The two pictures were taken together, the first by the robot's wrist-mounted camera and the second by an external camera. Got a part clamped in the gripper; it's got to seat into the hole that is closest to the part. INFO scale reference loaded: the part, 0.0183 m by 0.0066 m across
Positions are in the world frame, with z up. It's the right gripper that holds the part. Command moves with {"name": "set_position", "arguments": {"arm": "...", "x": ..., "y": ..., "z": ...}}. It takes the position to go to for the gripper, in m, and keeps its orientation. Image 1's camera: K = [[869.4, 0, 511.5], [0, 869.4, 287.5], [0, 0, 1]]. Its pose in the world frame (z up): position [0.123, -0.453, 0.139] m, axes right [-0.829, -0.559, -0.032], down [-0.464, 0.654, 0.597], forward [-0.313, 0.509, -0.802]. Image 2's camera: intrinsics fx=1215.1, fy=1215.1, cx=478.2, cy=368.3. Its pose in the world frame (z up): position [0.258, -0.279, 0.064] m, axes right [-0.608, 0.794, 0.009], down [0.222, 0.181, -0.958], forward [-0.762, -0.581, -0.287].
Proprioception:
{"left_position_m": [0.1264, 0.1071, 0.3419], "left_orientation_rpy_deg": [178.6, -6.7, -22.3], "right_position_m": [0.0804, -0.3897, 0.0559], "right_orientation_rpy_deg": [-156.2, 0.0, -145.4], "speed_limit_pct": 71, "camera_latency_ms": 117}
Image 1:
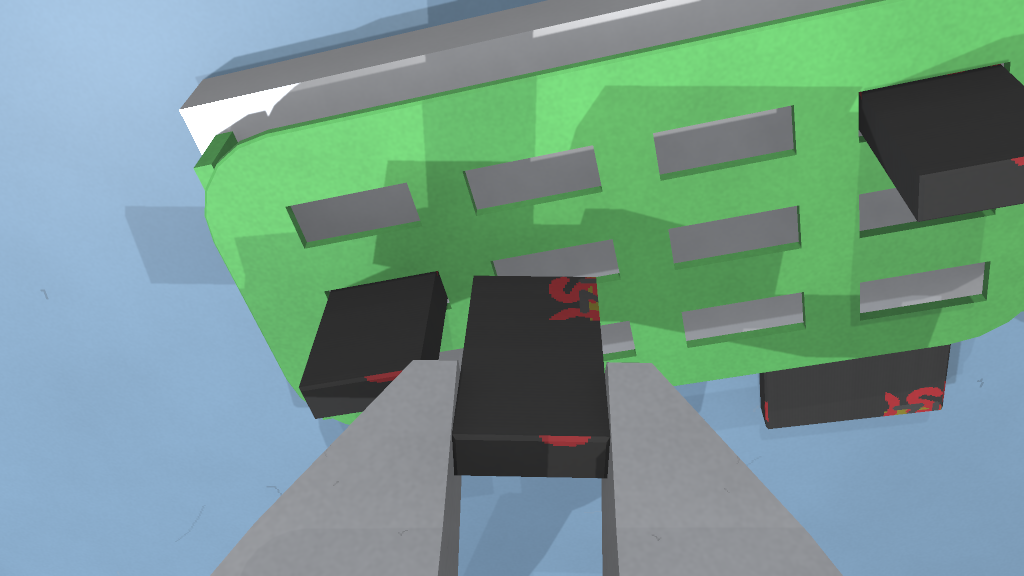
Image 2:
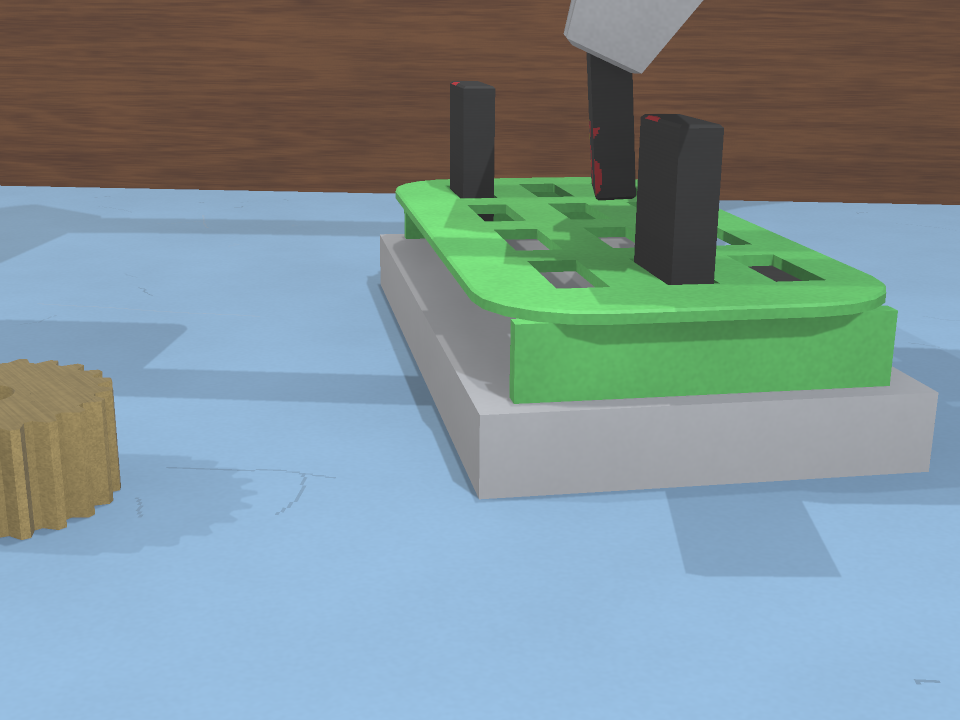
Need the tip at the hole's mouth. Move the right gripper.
{"name": "set_position", "arguments": {"arm": "right", "x": 0.0767, "y": -0.3902, "z": 0.0475}}
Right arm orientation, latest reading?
[-156.2, 0.0, -145.4]
